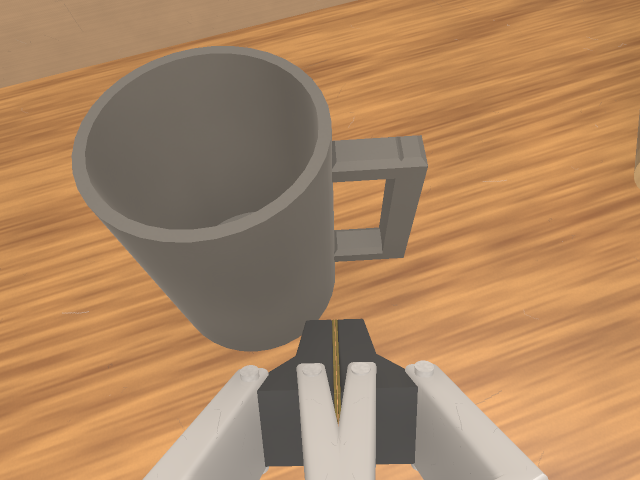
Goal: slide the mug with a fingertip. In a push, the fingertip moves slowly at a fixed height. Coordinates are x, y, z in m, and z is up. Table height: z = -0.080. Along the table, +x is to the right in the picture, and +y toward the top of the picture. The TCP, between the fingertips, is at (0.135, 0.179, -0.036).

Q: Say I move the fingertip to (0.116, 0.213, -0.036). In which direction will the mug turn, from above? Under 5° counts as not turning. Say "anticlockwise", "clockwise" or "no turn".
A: no turn
